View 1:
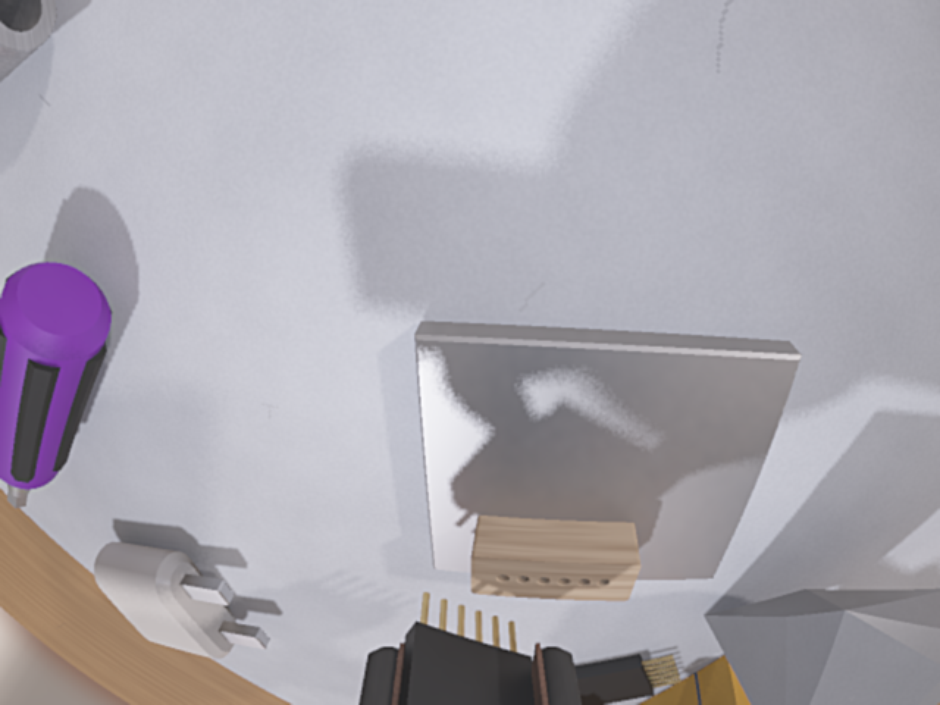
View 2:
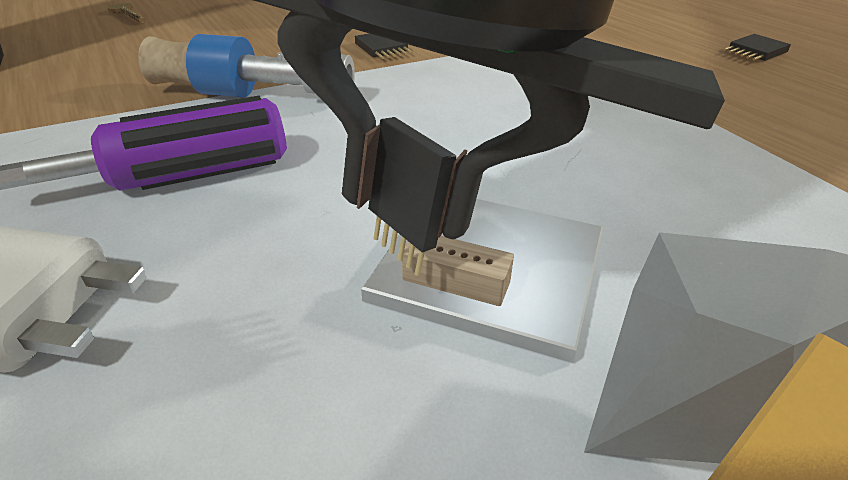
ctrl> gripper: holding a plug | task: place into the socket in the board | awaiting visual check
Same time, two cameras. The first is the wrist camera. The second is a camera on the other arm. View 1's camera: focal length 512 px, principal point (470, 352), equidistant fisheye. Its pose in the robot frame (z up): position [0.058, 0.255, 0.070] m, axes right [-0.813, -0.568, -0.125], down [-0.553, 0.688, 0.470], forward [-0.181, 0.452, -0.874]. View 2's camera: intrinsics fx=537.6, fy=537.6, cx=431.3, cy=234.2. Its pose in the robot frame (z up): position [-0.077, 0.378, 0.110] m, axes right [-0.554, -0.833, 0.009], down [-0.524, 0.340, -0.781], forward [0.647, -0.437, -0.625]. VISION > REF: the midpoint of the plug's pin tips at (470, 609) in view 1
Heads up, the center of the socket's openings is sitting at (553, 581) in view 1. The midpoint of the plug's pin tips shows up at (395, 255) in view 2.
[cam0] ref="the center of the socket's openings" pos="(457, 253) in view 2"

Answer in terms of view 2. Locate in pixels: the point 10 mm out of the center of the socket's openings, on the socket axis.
(459, 224)
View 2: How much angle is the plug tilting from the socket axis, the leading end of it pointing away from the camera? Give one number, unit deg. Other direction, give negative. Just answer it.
-5.5
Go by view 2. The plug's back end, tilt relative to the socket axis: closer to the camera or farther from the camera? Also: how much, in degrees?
5.5 degrees farther
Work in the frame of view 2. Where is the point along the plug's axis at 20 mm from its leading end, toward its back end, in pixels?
(407, 189)
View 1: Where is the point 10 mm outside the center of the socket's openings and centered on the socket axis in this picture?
(552, 630)
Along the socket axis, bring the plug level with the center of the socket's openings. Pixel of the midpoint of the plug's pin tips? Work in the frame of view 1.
(471, 602)
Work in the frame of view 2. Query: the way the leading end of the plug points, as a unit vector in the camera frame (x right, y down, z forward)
[-0.18, 0.82, 0.54]
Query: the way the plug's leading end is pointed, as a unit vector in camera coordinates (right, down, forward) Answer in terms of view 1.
[0.00, -0.34, 0.94]
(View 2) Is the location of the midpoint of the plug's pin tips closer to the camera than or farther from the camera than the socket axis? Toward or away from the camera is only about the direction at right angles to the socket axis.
Closer
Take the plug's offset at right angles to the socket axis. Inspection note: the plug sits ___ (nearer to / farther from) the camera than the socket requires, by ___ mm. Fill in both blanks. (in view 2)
Nearer to, 3 mm
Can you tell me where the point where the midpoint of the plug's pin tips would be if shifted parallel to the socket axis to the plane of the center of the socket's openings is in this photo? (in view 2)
(396, 260)
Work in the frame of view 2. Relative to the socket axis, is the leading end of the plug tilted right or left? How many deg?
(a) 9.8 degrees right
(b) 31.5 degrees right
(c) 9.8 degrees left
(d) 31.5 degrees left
c
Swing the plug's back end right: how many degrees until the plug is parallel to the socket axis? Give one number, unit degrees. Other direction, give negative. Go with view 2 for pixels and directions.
-9.8
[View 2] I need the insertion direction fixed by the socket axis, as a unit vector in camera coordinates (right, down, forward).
[-0.01, 0.78, 0.62]
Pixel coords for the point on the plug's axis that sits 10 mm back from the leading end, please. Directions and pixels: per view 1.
(470, 651)
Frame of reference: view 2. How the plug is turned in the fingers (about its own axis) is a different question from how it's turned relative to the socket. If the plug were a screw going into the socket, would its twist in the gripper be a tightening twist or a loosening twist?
It would be a tightening twist of 27.8 degrees.
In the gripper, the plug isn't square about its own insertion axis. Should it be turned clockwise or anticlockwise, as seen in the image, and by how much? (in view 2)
anticlockwise, 27.8°
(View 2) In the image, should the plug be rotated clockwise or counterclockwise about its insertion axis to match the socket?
counterclockwise
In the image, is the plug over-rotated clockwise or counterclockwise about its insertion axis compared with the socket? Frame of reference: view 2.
clockwise
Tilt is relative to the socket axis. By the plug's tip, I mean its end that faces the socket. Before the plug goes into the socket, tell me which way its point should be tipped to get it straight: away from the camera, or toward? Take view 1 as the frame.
Toward
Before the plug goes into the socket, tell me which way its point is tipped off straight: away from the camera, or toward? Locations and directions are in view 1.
Away
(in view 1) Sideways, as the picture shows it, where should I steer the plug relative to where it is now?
Further right
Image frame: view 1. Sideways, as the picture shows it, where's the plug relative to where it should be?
Too far left
